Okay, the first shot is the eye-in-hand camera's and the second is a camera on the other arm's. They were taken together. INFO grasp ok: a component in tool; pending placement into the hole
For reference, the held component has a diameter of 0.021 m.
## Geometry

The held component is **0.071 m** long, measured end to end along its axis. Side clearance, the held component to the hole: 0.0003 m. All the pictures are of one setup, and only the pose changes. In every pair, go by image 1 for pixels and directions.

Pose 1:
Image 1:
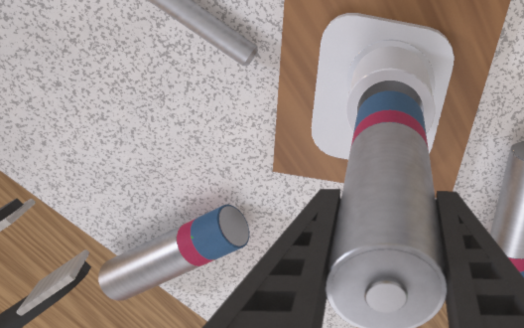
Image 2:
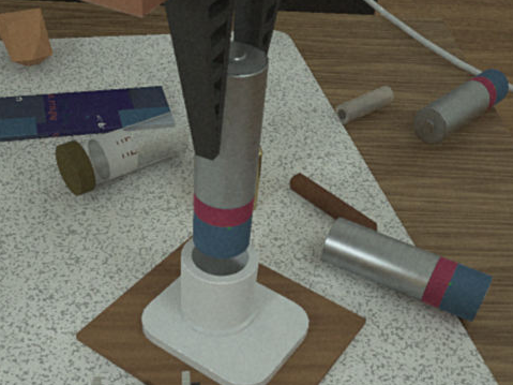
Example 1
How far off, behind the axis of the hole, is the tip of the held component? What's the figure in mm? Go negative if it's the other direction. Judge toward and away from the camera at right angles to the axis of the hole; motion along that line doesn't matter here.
0.0

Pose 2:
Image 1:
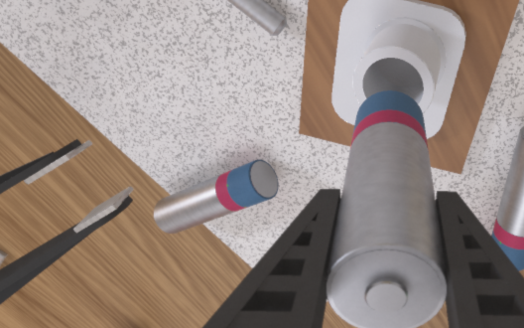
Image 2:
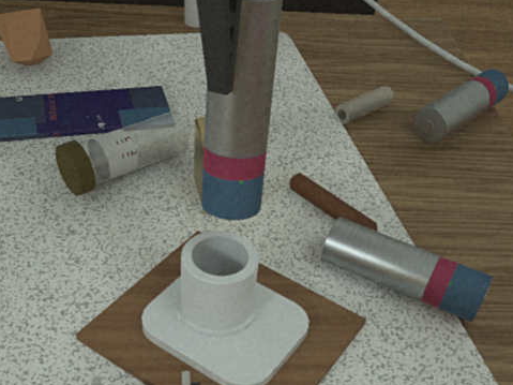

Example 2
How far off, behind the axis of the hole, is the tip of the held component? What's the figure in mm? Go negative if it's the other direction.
0.6

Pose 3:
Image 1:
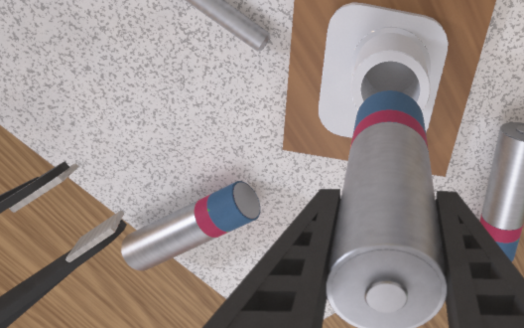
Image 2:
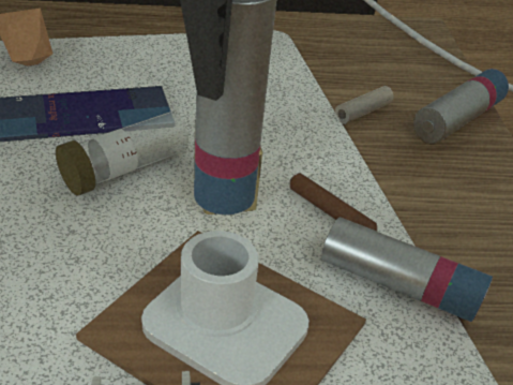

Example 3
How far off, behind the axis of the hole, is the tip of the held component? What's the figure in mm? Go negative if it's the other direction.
0.0

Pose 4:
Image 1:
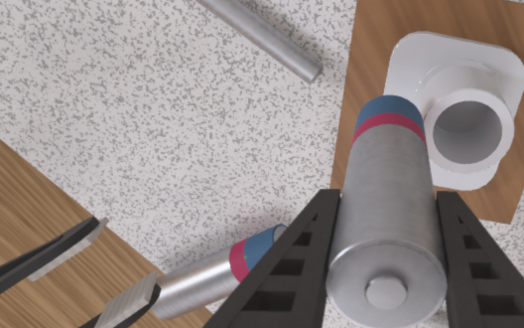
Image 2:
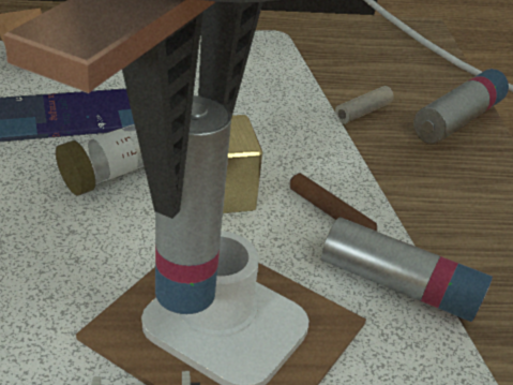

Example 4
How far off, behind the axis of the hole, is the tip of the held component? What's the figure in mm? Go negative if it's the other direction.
-5.0

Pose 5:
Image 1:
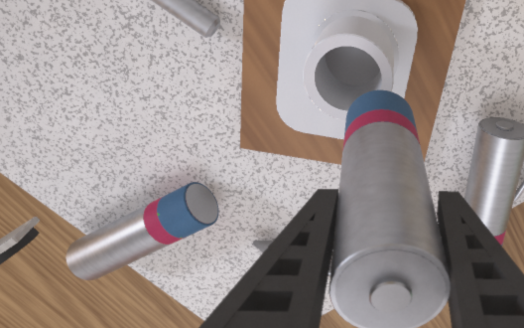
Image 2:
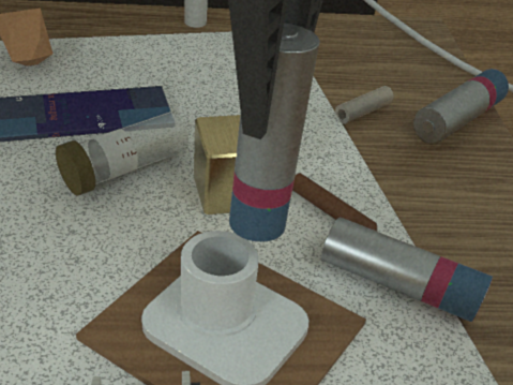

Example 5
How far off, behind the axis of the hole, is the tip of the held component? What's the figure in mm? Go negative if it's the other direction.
7.6
